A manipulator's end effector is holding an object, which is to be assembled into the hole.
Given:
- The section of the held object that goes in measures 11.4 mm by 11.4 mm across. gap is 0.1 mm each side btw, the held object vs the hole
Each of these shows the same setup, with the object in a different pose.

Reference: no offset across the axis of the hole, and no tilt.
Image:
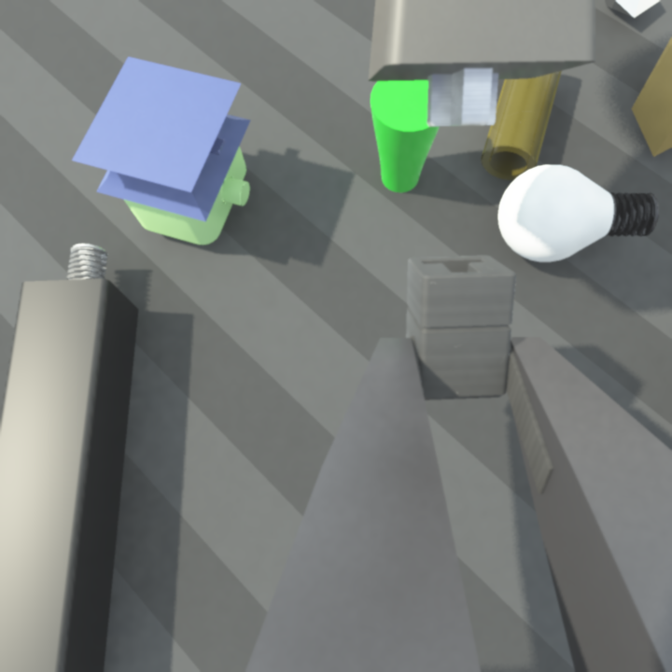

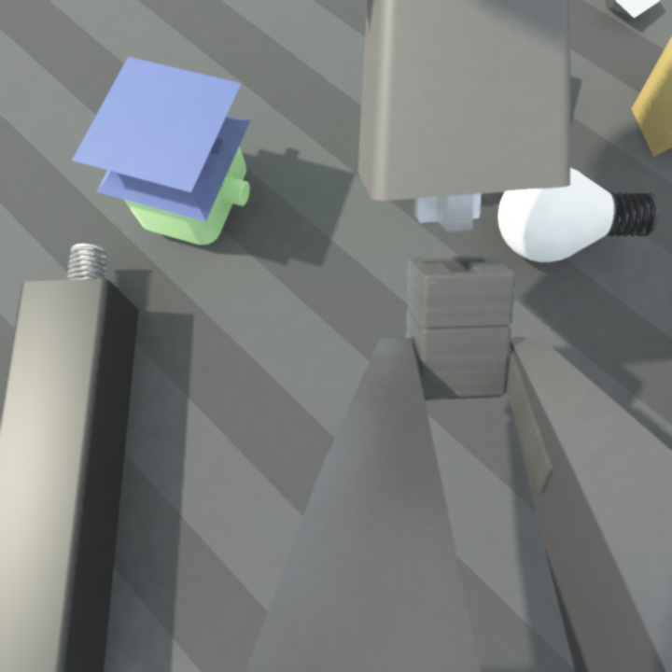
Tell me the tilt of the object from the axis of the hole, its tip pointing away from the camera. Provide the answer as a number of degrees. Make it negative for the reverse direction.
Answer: 7.2
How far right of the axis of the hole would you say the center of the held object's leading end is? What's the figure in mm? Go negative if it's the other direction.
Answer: -1.6
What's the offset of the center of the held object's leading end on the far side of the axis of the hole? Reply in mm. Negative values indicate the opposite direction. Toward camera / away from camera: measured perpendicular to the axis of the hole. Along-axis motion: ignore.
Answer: -0.5
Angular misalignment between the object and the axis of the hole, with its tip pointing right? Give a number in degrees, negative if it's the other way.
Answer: 1.0
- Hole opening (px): (458, 264)
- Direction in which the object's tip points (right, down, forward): [0.06, 0.90, 0.44]

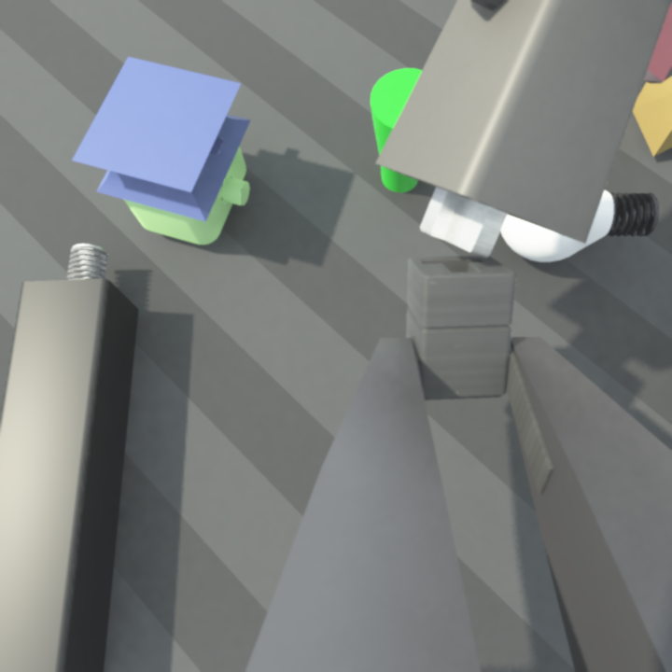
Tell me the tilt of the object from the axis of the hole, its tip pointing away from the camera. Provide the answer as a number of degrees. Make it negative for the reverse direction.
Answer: -6.5
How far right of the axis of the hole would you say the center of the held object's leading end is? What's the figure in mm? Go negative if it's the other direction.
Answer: 0.0
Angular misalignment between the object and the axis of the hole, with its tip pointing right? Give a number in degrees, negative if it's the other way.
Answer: -20.3
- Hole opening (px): (458, 264)
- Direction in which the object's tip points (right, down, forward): [-0.34, 0.90, 0.28]

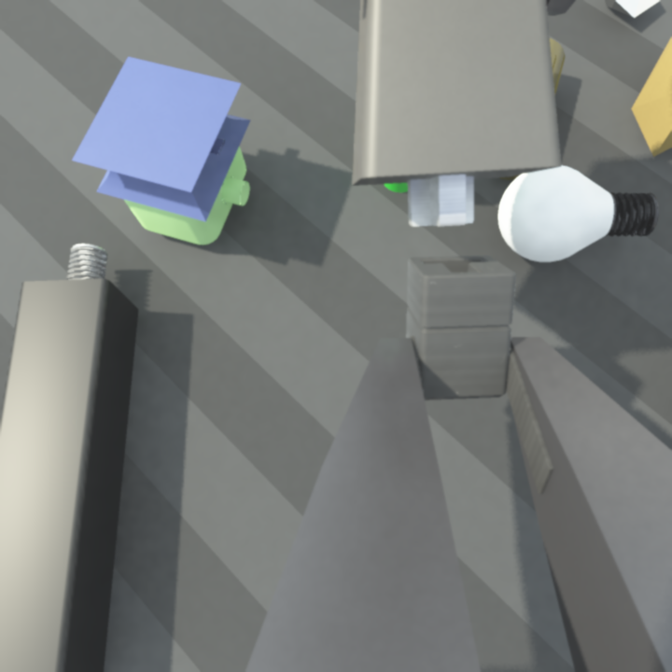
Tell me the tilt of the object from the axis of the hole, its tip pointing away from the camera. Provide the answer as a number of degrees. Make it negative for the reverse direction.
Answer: -6.5
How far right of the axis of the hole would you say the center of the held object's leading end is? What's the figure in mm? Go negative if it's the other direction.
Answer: -2.7
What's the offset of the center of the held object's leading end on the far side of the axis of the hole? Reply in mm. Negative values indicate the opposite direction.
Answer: -2.0
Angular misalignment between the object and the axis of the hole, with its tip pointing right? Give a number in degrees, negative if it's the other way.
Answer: 3.4
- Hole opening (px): (458, 264)
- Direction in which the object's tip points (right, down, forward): [0.06, 0.98, 0.21]

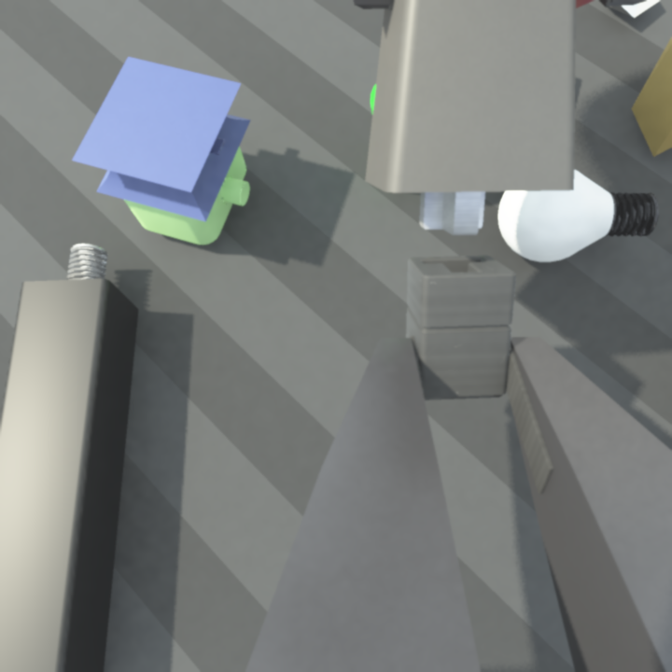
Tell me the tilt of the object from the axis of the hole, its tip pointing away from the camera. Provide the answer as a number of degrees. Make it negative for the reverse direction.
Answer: -0.2
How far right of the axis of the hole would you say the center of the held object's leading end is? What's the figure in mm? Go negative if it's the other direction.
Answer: -0.8
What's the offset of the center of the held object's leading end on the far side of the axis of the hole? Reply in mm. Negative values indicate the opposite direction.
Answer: 2.4
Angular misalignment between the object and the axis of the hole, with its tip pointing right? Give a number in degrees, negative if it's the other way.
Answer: -0.9
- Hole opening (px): (458, 264)
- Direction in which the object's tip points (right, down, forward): [0.00, 0.94, 0.33]
